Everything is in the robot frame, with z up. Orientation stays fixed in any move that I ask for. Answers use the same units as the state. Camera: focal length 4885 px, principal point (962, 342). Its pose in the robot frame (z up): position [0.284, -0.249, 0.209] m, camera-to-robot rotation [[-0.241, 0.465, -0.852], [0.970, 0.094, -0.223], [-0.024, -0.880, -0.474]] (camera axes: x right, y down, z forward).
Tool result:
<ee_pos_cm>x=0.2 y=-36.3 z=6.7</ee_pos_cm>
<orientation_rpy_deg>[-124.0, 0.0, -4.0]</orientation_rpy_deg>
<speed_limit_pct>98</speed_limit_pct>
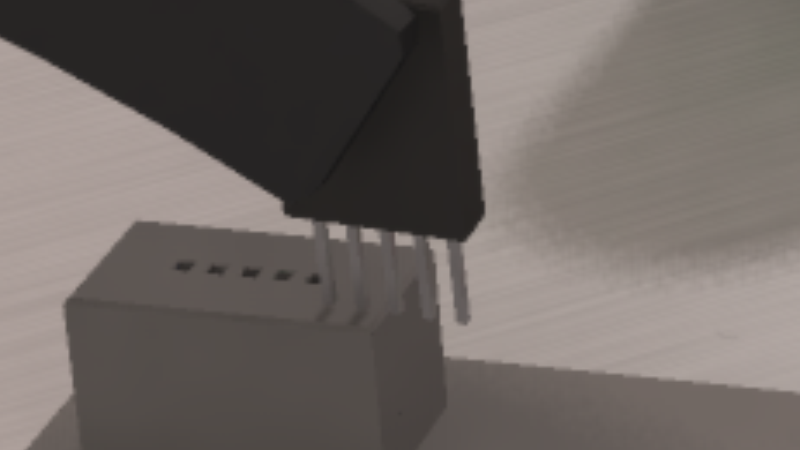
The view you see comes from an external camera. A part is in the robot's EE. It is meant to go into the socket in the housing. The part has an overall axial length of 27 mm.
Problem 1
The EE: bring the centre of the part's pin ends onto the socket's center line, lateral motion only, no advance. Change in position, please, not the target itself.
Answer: x=-0.4 y=-1.3 z=0.0

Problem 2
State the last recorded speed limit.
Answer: 98%
